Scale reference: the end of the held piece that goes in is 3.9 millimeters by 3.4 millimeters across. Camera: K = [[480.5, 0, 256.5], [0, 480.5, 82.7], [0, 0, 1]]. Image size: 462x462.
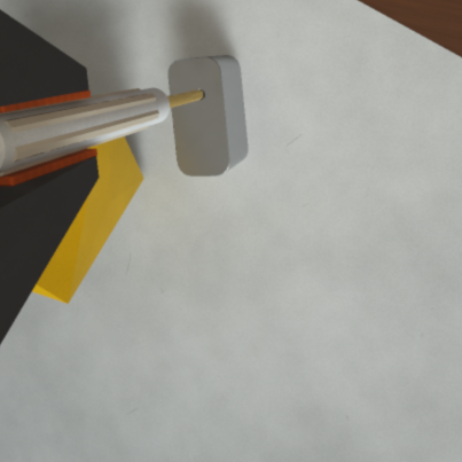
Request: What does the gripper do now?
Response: Move the held piece 4.2 mm away from the camera. Then slide it straight in.
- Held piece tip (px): (199, 94)
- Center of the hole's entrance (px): (200, 94)
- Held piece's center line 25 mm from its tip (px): (166, 102)
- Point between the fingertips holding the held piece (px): (80, 123)
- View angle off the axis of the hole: 25 degrees
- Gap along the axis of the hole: 10.0 mm
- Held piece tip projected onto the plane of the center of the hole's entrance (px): (209, 91)
